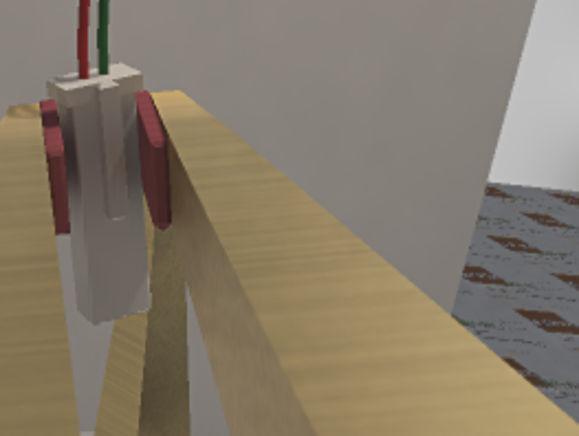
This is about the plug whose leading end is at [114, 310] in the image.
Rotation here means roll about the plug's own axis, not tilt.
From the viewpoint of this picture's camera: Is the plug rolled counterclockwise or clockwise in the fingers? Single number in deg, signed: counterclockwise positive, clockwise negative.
+21
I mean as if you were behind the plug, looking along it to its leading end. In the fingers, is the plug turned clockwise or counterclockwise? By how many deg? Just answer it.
counterclockwise, 21°
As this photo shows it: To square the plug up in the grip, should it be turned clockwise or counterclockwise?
clockwise
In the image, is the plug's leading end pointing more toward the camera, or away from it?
away
